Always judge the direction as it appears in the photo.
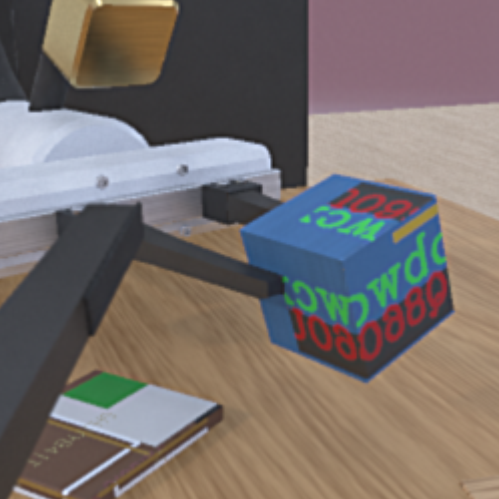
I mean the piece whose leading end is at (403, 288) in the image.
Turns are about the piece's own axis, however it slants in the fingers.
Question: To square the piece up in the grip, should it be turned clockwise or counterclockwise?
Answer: Clockwise
